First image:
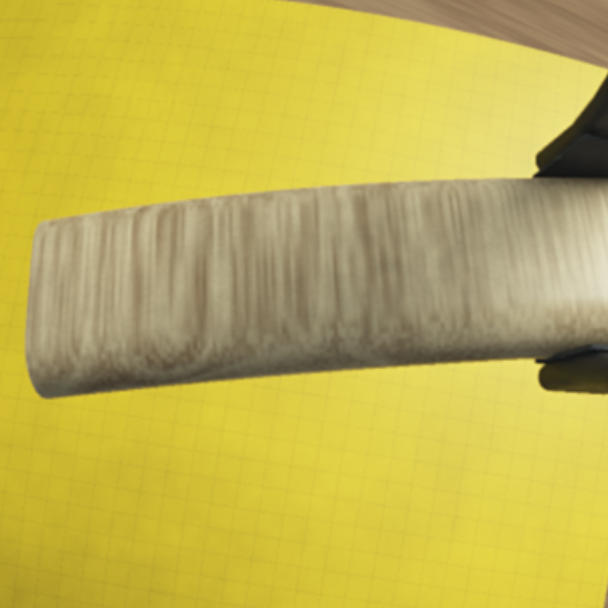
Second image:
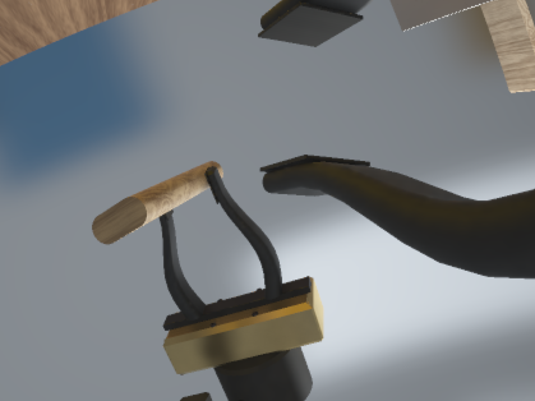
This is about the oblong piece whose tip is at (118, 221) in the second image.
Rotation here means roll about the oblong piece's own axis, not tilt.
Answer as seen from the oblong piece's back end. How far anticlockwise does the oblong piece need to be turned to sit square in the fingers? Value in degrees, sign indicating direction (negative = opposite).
12
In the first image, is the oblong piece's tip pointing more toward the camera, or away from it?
away
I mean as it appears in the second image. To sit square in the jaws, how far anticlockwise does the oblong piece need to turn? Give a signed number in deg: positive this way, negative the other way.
-12
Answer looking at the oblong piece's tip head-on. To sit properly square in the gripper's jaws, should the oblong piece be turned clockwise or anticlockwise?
clockwise
